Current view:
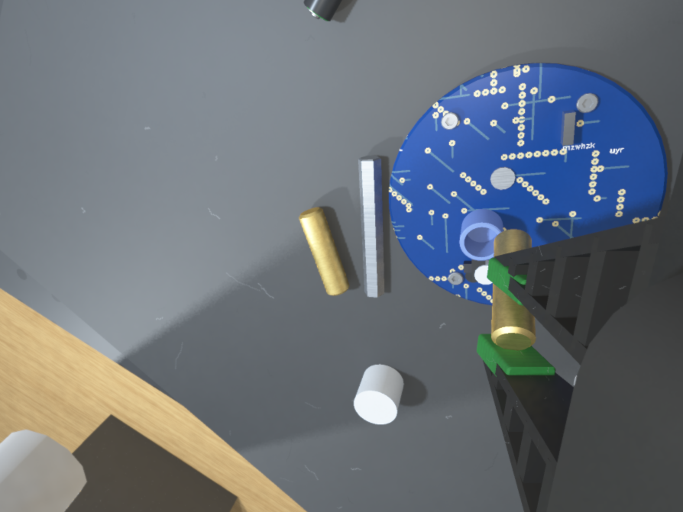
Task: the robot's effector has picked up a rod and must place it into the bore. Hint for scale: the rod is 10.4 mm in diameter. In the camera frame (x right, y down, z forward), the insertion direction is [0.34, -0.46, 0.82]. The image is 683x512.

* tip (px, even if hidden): (512, 239)
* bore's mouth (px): (481, 242)
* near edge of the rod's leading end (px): (512, 229)
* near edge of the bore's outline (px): (480, 227)
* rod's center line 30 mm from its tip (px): (513, 317)
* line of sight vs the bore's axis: 23 deg
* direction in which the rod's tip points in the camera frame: [0.28, -0.75, 0.60]
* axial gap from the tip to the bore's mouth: 8.2 mm
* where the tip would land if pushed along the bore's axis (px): (511, 229)
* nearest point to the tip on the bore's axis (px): (481, 252)
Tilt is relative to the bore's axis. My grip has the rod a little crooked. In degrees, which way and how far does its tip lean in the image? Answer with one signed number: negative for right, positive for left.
-2°
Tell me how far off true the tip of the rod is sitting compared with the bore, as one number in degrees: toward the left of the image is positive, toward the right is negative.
-2°
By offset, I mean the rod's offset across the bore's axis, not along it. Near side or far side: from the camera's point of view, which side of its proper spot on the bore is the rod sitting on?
Near side
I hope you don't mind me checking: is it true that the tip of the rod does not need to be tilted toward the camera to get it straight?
Yes
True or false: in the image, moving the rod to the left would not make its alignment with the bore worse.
True
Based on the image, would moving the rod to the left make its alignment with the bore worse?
No
